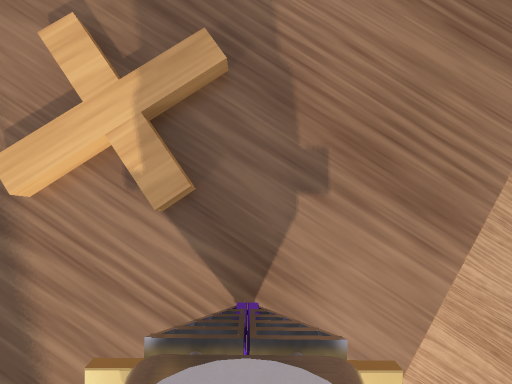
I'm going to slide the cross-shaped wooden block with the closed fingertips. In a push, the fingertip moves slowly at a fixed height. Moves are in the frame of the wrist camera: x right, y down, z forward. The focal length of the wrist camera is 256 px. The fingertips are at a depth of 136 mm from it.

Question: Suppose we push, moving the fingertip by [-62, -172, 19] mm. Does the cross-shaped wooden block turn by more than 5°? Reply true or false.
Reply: true

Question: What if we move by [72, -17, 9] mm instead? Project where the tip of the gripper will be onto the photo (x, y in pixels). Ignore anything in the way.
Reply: [374, 277]

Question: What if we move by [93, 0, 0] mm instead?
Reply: [422, 315]

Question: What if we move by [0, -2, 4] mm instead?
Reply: [247, 307]

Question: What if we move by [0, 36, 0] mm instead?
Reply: [247, 382]
